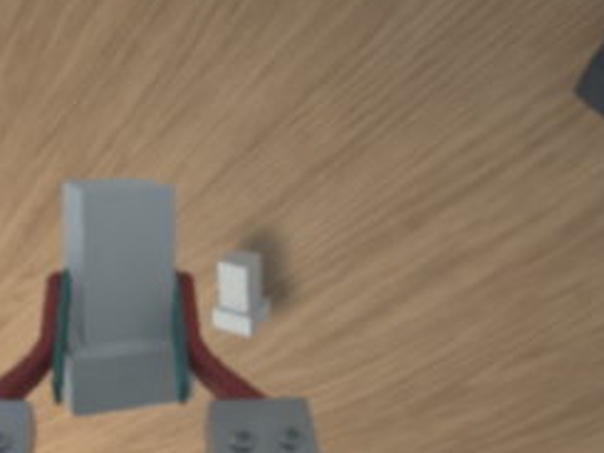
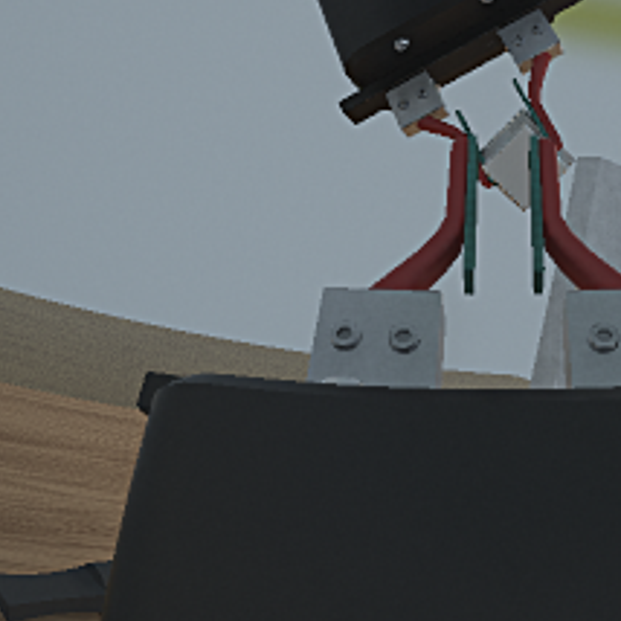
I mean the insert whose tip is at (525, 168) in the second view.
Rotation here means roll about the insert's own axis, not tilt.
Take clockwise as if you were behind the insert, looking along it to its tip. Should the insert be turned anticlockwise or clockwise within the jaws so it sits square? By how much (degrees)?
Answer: 16 degrees anticlockwise
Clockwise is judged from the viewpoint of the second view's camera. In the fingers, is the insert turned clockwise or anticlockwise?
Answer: Anticlockwise
